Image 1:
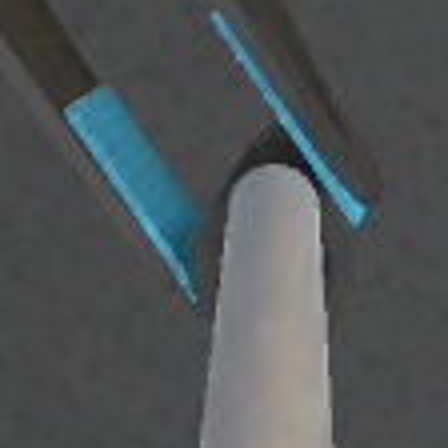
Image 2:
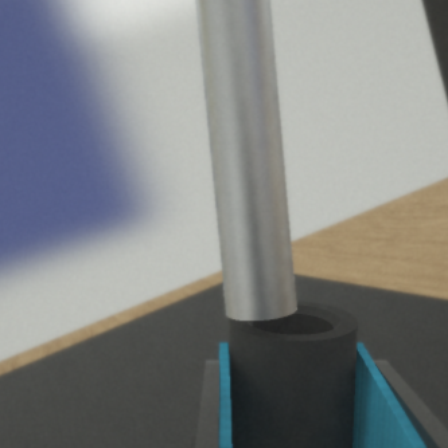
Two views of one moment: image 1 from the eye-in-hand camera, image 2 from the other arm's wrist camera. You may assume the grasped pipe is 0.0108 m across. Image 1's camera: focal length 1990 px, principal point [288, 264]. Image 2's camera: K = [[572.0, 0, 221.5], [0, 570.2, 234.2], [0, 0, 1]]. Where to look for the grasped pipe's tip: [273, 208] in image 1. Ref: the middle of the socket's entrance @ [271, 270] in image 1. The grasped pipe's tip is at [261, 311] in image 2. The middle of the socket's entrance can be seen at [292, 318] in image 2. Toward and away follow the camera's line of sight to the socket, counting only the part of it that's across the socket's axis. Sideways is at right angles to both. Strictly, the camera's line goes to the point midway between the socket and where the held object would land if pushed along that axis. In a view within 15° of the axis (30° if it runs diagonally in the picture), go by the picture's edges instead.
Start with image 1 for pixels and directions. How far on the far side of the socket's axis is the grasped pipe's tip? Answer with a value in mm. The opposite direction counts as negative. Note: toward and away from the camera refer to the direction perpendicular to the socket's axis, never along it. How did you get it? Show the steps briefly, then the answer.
Image 1: tip at [273, 208], socket at [271, 270]
Image 2: tip at [261, 311], socket at [292, 318]
Let g be the gap along the axis, d the offset away from image 1's camera, and s the offset to the right in image 1
s ≈ -3.0 mm
In image 1 it looks -7.0 mm out along the axis: 0.3 g + 0.95 d + 0.02 s = -7.0
In image 2 it looks 0.9 mm out along the axis: 0.95 g + 0.19 d + 0.24 s = 0.9
Solving: g = 3.4 mm, d = -8.4 mm
Final answer: -8.4
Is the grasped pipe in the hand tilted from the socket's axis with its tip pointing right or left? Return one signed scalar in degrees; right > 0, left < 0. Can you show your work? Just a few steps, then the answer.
Tip at [273, 208]
50 mm back along its center line: [270, 334]
If it were straight, that would be at [210, 334]
The difference has a component of 53.9 px right
At about 10.37 px/mm, that's 53.9 / 10.37 = 5.2 mm
Its tail end leans asin(5.2 / 50) = 6° that way, so its tip points left
Final answer: -6
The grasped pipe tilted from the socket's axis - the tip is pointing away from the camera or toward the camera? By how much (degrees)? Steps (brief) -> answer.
If it were straight, the grasped pipe would be seen about 16° from end-on
It's seen about 14° from end-on
Its tail end leans 16 - 14 = 2° toward the camera, so its tip points away from the camera
Final answer: Away, 2 degrees
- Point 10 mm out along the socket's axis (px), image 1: [260, 293]
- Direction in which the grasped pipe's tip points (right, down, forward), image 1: [0.00, -0.27, 0.96]
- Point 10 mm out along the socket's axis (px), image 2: [293, 259]
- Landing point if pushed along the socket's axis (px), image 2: [261, 332]
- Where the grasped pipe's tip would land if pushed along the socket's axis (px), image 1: [277, 201]
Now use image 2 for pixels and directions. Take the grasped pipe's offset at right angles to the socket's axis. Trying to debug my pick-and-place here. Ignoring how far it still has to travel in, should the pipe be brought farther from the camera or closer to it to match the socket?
Farther
